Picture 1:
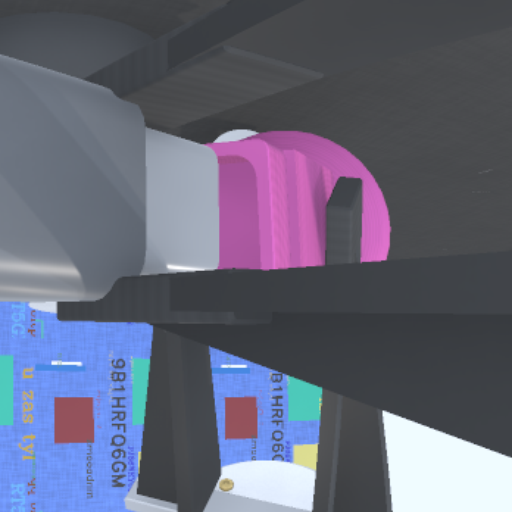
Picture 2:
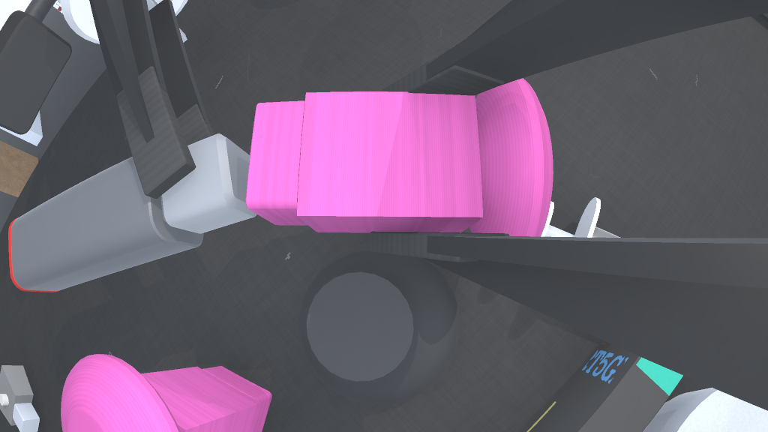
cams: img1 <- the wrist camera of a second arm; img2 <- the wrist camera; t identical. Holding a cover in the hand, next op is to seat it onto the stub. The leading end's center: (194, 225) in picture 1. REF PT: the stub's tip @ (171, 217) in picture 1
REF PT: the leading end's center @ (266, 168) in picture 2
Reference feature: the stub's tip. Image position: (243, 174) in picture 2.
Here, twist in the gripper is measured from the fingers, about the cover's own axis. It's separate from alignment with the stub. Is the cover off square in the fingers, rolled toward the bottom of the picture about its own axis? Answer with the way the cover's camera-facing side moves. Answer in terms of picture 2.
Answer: no
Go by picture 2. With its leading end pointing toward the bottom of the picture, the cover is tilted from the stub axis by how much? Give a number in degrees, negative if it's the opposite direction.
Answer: -16
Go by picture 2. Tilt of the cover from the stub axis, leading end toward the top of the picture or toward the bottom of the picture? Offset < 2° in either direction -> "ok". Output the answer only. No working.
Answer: up
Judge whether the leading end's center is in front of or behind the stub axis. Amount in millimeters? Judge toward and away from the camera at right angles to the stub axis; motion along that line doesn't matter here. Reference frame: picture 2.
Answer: in front, 0.7 mm
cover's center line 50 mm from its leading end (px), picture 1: (265, 230)
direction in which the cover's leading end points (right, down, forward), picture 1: [-0.47, 0.07, -0.88]
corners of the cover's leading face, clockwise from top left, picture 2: (256, 100), (282, 140), (276, 226), (244, 207)
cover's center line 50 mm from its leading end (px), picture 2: (443, 168)
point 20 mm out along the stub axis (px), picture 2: (306, 153)
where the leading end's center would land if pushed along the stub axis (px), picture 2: (242, 176)
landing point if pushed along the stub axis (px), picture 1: (168, 220)
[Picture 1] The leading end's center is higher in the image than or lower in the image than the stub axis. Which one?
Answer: lower
